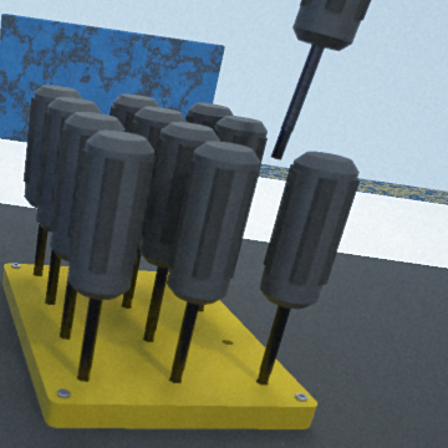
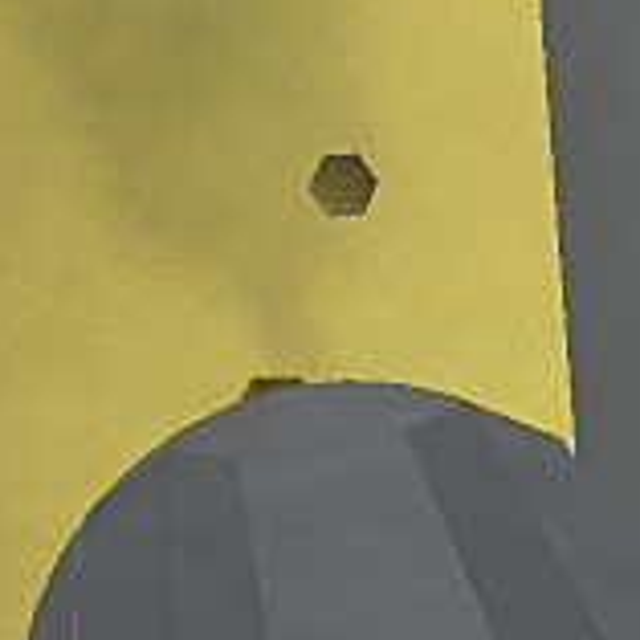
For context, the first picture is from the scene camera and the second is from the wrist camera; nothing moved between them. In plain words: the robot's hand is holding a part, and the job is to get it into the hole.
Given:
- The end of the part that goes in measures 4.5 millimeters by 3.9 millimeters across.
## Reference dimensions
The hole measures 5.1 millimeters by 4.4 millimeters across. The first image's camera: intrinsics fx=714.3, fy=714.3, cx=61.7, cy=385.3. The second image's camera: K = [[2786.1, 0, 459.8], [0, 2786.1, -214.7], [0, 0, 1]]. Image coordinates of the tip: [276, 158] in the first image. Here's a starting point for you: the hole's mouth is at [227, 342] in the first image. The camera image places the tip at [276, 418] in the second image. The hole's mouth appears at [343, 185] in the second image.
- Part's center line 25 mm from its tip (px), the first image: [303, 86]
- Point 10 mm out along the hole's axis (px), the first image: [233, 320]
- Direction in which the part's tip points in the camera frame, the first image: [-0.24, 0.86, 0.45]
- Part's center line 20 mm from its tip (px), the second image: [304, 532]
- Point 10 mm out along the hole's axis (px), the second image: [337, 206]
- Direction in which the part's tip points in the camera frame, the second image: [-0.12, 0.01, 0.99]
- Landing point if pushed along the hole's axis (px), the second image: [343, 186]
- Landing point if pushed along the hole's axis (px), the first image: [227, 342]

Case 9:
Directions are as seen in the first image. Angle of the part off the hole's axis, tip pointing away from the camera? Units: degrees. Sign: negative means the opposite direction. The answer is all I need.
-3

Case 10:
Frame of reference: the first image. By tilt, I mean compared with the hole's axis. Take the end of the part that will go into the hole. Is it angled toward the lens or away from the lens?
Toward the lens

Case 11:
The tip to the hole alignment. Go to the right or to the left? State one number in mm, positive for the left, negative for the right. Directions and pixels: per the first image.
+0.1

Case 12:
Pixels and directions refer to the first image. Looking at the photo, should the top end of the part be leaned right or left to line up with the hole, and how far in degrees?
Left, 6°

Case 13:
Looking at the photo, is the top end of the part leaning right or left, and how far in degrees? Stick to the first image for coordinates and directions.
Right, 6°

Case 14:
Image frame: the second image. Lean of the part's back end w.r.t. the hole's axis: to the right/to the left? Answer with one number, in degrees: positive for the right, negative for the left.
+7

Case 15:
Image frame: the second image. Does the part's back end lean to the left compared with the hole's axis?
No
